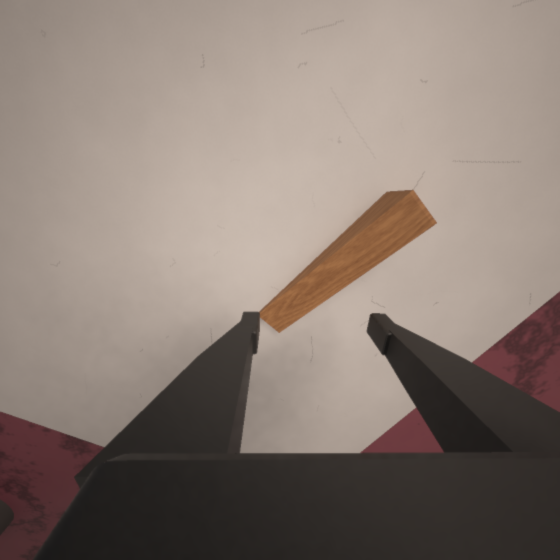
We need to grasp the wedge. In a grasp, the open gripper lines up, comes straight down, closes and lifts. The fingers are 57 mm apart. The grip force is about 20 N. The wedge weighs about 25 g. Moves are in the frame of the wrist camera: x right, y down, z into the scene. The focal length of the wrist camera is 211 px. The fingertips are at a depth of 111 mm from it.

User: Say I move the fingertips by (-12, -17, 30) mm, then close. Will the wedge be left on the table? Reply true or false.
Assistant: true

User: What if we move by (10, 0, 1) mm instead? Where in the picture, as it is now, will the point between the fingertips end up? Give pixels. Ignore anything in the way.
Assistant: (333, 321)

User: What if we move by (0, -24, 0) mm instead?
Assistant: (314, 276)

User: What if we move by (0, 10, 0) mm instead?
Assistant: (314, 340)
